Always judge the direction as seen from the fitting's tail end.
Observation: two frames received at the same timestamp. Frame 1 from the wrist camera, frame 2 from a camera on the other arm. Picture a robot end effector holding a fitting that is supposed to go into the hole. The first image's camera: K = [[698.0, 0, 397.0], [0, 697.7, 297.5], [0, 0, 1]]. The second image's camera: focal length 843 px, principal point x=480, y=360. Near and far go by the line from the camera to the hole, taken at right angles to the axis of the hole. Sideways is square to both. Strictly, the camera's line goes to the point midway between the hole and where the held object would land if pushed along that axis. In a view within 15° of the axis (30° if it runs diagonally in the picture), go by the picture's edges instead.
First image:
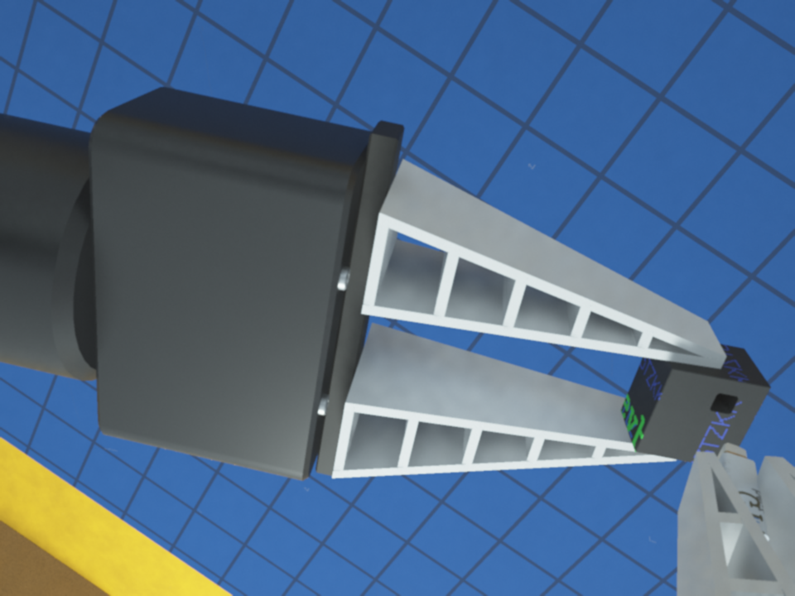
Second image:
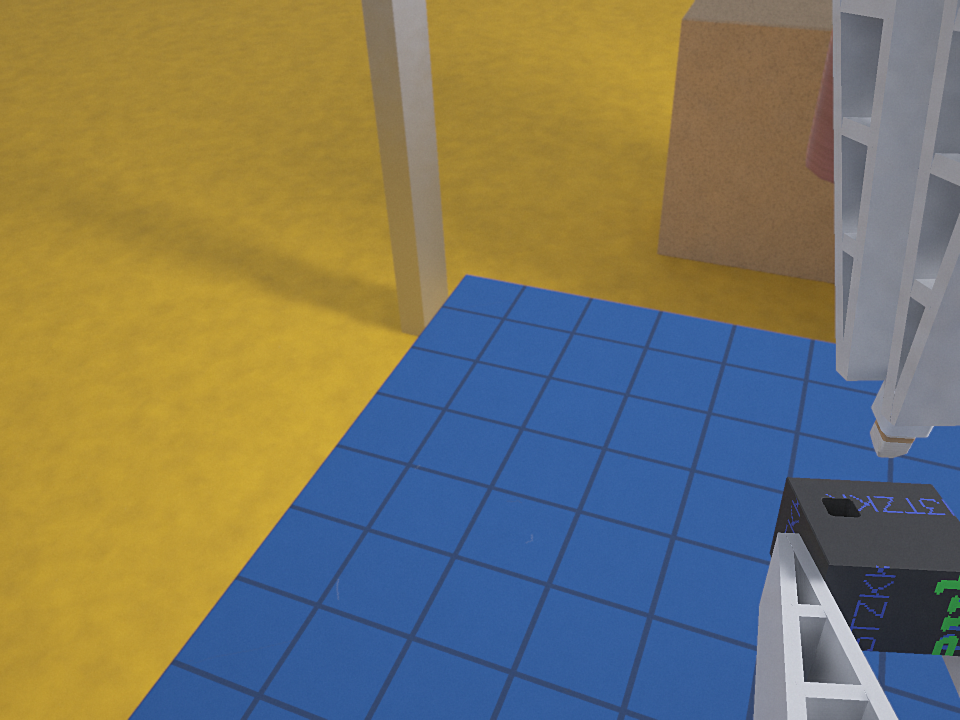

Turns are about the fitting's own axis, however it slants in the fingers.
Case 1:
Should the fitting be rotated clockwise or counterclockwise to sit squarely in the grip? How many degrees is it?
counterclockwise, 8°
